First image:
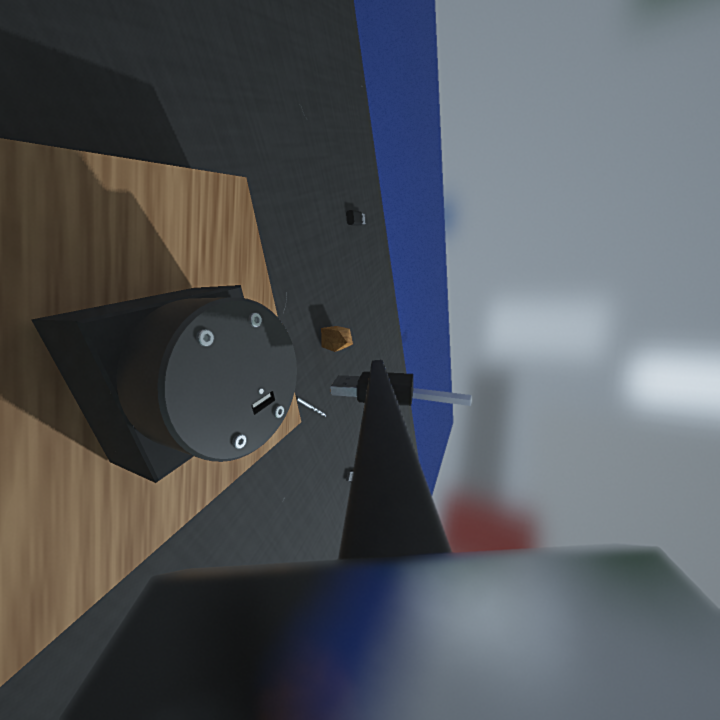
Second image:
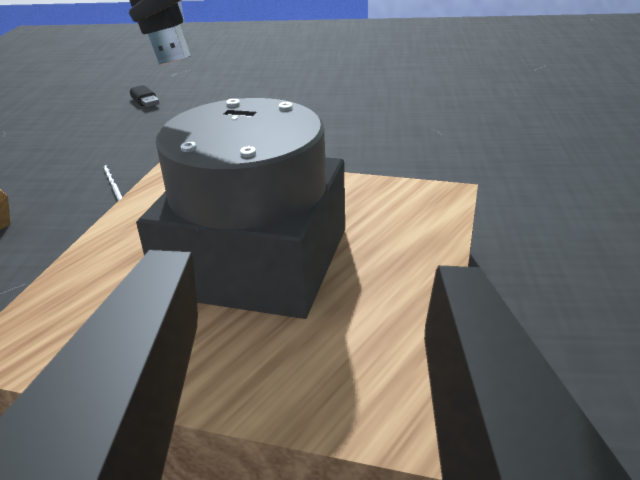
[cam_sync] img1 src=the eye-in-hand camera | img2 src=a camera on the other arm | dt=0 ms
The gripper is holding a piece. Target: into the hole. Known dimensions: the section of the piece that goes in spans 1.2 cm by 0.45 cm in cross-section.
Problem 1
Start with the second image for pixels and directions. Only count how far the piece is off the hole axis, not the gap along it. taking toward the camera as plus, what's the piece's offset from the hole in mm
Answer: -12.9 mm
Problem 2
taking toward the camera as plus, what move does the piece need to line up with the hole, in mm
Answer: +12.9 mm
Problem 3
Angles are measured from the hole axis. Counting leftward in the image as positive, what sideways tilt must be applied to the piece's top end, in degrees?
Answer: -11°
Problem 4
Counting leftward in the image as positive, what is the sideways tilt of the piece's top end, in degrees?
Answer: 11°
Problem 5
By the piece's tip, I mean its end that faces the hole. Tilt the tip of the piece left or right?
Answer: Left
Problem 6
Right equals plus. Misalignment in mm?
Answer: -21.3 mm
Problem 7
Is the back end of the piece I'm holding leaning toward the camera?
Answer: No.
